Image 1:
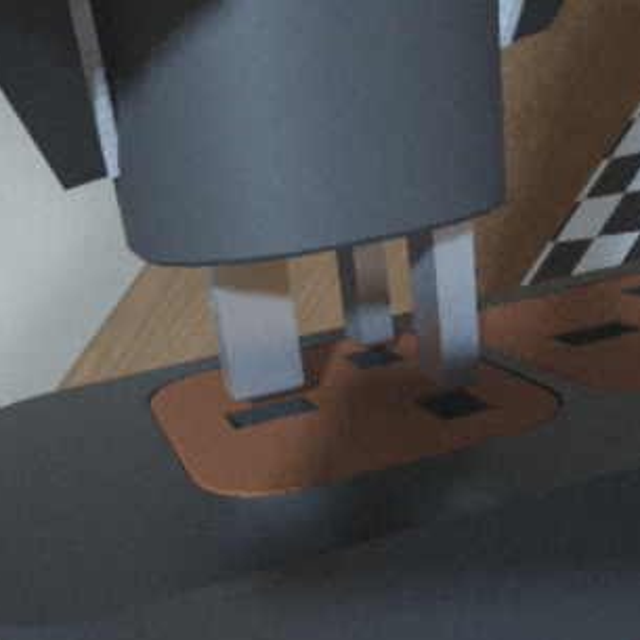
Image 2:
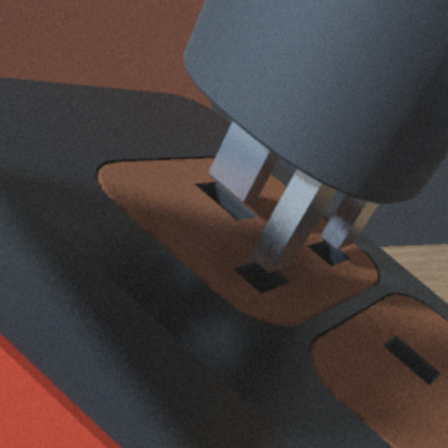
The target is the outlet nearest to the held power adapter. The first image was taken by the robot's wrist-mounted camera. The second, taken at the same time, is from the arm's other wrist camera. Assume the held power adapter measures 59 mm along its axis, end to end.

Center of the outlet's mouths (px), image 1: (332, 396)
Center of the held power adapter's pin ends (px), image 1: (328, 377)
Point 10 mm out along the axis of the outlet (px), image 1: (321, 310)
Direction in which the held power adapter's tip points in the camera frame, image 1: [0.15, 0.90, 0.41]
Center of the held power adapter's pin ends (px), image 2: (264, 216)
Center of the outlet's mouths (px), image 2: (258, 227)
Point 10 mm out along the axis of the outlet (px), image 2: (284, 178)
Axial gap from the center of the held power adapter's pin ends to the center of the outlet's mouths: 2.3 mm
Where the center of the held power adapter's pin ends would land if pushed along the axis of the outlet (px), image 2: (258, 227)
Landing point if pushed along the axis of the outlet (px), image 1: (331, 396)
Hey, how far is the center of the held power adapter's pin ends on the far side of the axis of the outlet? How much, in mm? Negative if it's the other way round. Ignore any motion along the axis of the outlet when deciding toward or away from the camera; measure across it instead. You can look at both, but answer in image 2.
0.2
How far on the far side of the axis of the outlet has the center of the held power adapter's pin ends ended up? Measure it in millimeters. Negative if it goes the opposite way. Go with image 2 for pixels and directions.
0.2
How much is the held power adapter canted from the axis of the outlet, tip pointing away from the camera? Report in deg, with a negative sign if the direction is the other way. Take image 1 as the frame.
0
